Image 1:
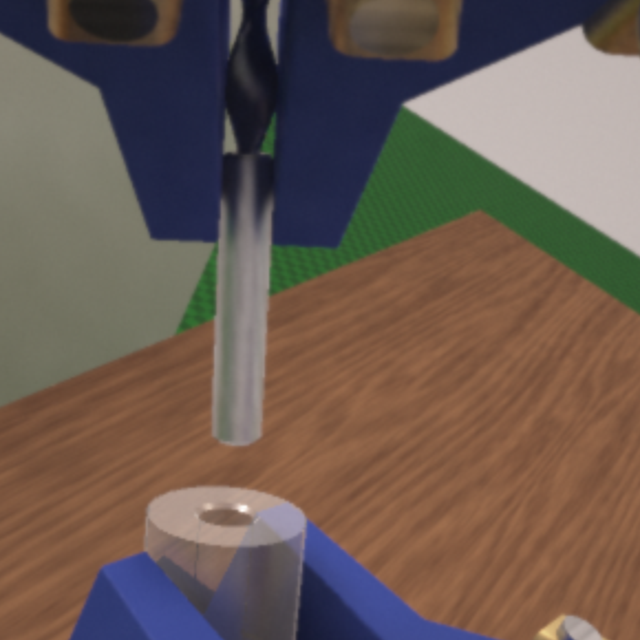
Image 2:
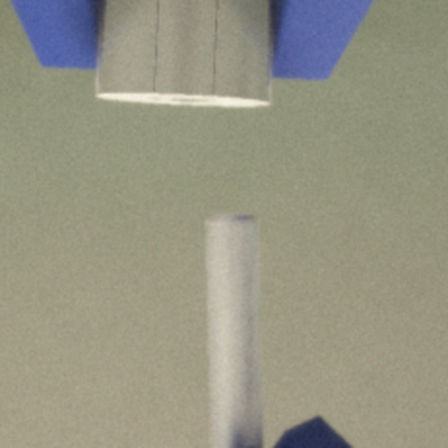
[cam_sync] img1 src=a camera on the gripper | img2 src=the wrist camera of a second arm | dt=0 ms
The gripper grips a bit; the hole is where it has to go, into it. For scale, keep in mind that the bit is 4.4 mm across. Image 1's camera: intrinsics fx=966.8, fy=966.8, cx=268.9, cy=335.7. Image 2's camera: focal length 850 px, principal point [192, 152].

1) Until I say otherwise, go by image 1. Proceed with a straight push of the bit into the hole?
Not yet. Swing the bit's tail end 3.5° further from the camera, pivoting on its leading end. Shift the bit 6.2 mm further from the camera. Then push it straight in.
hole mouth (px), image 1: [227, 514]
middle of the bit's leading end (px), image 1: [236, 438]
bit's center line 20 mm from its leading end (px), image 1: [246, 211]
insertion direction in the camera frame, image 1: [-0.08, 0.98, 0.18]
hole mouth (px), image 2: [183, 100]
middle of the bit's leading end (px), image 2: [232, 214]
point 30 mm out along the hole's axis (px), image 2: [167, 441]
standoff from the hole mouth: 9.5 mm
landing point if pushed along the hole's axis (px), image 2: [237, 99]
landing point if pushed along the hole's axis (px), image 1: [228, 539]
